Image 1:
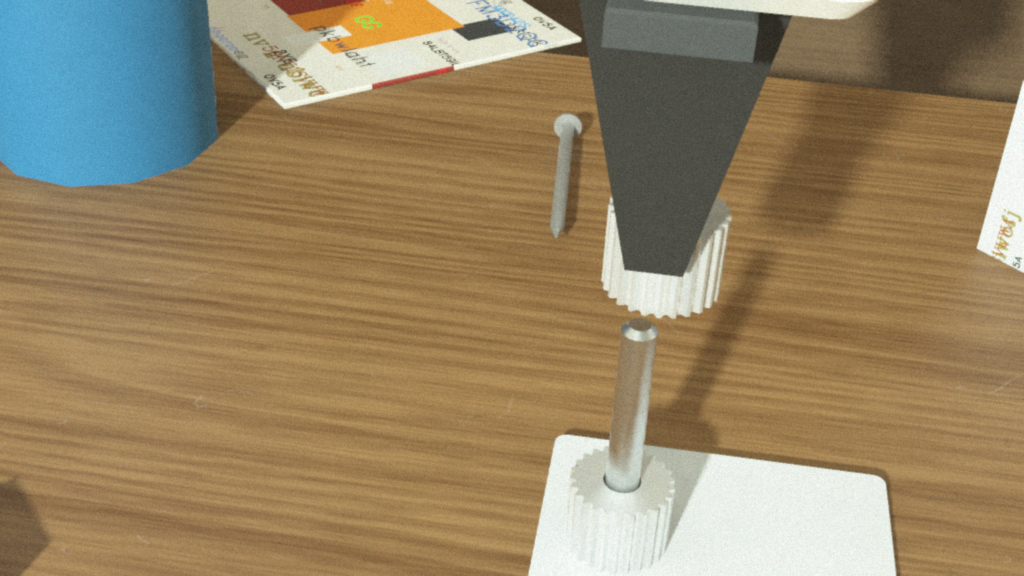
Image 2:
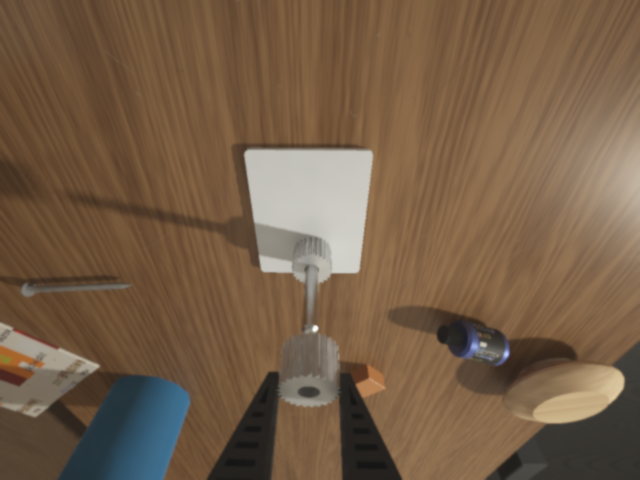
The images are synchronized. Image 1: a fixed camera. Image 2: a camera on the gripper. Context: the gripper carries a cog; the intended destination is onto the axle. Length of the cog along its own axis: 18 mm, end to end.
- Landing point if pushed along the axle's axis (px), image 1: (655, 328)
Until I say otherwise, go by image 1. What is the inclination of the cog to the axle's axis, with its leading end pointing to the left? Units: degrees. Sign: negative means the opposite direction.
0
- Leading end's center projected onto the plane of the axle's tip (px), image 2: (310, 328)
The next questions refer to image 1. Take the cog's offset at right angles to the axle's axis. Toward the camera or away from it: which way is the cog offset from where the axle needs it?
Toward
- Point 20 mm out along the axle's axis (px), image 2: (308, 374)
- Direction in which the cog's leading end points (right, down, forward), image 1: [-0.04, 0.83, 0.56]
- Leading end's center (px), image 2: (310, 349)
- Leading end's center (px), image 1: (660, 284)
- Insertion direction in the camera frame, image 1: [-0.04, 0.83, 0.56]
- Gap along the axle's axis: 1.1 cm
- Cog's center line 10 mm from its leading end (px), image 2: (309, 372)
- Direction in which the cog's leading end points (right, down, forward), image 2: [0.01, -0.58, 0.81]
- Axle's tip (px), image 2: (309, 332)
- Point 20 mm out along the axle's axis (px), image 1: (649, 241)
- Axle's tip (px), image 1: (640, 324)
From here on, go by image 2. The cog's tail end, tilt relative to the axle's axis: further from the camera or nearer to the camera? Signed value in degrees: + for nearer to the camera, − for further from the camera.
0
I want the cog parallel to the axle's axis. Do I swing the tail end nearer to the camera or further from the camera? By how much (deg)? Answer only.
0°
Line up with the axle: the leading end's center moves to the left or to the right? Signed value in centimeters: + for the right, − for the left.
-0.1
